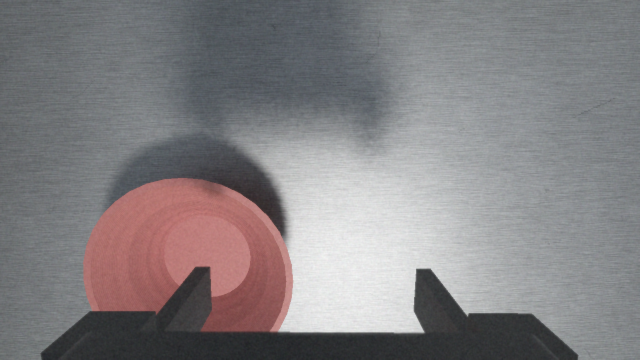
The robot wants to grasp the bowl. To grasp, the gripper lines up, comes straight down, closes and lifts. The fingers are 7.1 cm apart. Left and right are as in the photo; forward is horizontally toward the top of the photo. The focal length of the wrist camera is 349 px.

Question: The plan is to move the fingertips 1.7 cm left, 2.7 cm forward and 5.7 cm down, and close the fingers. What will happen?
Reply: A finger hits the bowl on the way in.

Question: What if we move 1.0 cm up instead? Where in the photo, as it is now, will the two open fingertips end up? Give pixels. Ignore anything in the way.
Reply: (202, 302) and (422, 303)

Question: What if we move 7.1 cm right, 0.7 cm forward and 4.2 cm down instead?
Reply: (389, 230) and (539, 232)

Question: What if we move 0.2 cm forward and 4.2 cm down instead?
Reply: (237, 239) and (389, 241)

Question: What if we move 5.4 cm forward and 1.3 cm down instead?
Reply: (214, 130) and (411, 133)

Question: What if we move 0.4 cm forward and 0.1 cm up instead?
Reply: (210, 276) and (415, 278)
